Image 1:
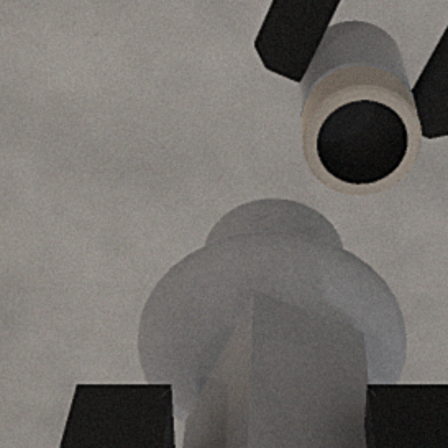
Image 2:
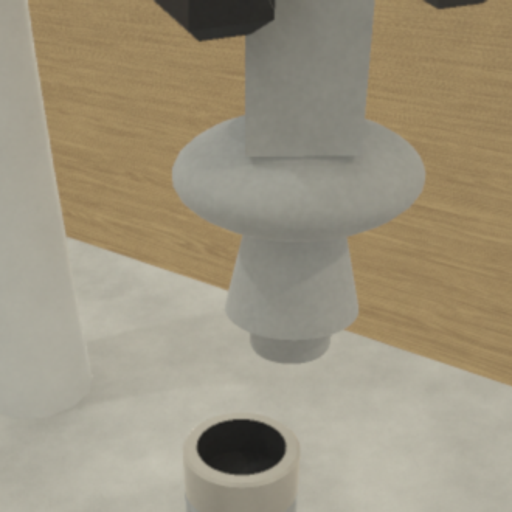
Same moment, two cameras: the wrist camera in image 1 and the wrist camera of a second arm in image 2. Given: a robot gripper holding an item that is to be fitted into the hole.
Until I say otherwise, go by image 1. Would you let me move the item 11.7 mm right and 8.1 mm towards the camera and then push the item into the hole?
Not yet. Swing the item's tail end 2° towards the camera, pivoting on its leading end. Then make that move, and push it straight in.
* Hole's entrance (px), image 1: [362, 143]
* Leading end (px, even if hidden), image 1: [274, 235]
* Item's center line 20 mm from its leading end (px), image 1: [272, 334]
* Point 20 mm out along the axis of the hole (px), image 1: [374, 223]
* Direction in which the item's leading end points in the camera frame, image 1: [0.01, -0.64, 0.77]
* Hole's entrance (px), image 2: [241, 446]
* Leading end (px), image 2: [289, 344]
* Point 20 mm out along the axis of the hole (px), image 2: [242, 304]
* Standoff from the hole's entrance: 6.8 mm
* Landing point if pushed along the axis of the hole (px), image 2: [287, 387]
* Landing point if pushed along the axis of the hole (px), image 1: [273, 209]
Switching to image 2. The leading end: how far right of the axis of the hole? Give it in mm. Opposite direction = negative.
5.8
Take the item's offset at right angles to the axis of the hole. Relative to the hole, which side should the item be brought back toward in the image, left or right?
Left
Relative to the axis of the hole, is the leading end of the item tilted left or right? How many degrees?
0°
